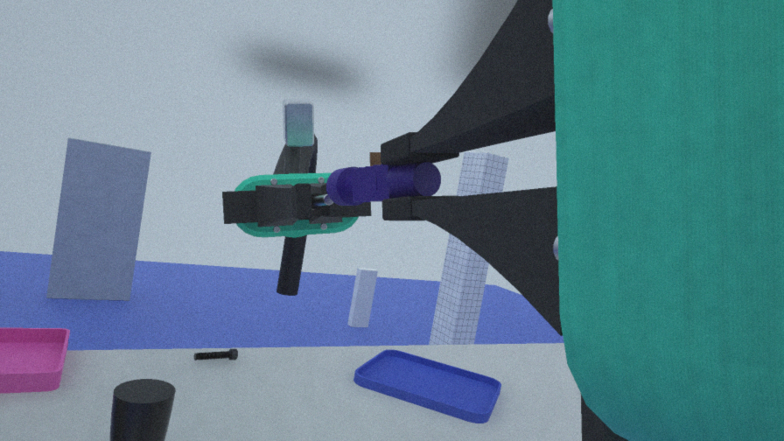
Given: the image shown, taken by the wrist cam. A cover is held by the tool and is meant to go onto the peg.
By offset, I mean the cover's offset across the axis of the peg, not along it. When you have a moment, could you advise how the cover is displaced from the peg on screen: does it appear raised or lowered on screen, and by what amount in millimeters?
Raised, 5 mm
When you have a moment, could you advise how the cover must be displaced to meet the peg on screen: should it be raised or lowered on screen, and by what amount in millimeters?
Lowered, 5 mm
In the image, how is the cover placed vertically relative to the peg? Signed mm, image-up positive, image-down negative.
+5 mm
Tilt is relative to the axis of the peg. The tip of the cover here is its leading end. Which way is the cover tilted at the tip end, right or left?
Left
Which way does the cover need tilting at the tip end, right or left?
Right
